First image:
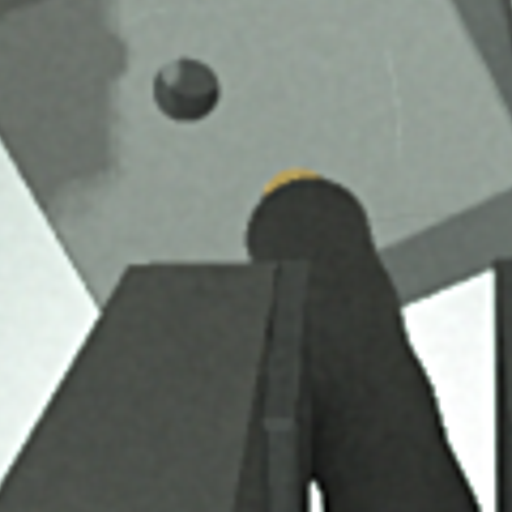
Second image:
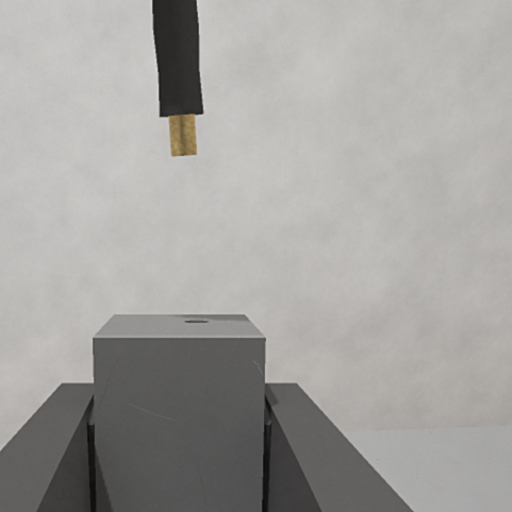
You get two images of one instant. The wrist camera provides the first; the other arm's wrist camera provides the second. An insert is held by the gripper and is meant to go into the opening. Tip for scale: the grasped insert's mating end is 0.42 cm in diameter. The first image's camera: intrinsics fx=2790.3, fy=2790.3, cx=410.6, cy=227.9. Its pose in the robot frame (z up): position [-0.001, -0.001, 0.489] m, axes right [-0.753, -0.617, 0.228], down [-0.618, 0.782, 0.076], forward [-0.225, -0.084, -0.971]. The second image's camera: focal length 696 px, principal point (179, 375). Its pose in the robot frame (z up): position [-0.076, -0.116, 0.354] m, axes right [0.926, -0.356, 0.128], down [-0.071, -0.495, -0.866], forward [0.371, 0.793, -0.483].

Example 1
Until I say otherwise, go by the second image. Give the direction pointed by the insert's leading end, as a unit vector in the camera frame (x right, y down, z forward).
[0.07, 0.95, 0.31]
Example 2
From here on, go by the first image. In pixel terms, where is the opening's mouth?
(186, 90)
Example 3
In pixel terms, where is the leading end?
(296, 201)
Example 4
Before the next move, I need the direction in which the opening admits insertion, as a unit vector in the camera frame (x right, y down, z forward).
[-0.01, -0.34, 0.94]
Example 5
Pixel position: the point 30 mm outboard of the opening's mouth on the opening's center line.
(149, 243)
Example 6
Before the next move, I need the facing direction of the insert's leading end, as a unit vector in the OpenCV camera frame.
[-0.15, -0.34, 0.93]
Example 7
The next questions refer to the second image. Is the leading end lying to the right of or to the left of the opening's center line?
left
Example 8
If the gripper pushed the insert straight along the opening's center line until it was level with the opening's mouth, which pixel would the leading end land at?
(184, 327)
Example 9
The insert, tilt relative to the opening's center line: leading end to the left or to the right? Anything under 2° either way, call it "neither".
right
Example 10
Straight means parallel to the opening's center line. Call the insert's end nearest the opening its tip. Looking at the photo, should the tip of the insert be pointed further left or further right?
It should be pointed further left.
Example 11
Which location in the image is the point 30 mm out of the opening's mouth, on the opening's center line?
(197, 145)
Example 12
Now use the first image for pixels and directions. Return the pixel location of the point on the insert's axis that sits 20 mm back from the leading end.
(339, 330)
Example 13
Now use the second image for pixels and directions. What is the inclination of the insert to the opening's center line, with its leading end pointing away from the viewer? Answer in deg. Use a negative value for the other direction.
7
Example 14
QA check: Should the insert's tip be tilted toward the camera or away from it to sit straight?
The tip should be tilted 7° toward the camera.
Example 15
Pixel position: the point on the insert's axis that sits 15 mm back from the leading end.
(177, 52)
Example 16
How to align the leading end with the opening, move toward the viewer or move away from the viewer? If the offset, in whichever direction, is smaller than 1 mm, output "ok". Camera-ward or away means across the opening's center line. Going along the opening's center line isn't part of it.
away
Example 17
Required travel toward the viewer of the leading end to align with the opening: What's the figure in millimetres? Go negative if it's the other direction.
-8
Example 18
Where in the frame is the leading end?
(184, 155)
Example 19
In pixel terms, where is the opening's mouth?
(196, 321)
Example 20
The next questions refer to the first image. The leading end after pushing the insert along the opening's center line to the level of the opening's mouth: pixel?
(309, 67)
